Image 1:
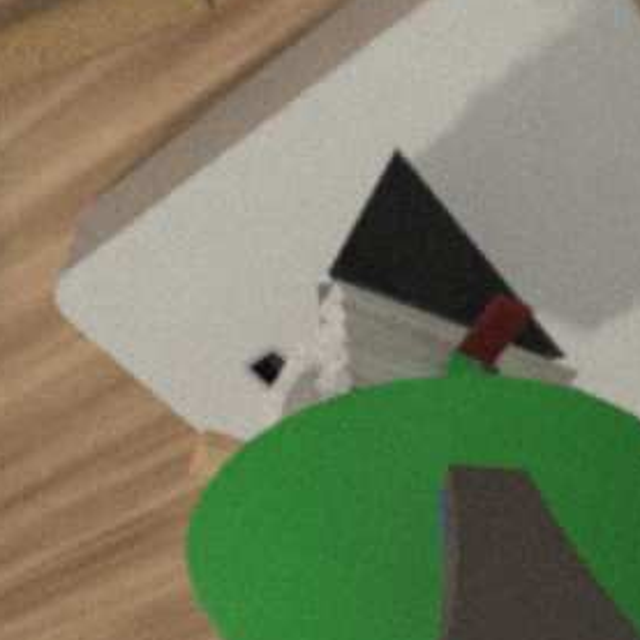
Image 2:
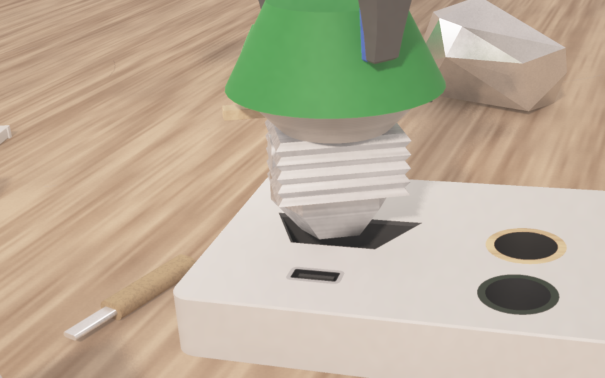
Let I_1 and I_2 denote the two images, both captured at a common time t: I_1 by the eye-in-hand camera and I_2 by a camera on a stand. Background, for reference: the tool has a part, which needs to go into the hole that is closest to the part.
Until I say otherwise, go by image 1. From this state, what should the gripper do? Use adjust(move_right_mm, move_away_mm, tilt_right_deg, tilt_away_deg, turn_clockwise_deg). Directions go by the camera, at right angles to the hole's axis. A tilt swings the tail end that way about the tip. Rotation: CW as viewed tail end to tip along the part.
adjust(4.2, -2.5, -1, -1, 26)
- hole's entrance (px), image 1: [432, 295]
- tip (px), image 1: [405, 323]
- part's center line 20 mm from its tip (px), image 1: [420, 420]
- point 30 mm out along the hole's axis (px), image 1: [454, 441]
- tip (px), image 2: [336, 231]
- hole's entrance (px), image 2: [340, 231]
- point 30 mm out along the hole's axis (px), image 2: [335, 133]
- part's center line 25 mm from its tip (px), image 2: [335, 148]
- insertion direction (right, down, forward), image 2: [0.06, 0.92, 0.40]
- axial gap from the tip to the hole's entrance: 2.3 mm
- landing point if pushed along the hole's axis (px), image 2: [337, 238]
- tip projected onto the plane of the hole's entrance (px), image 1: [404, 313]
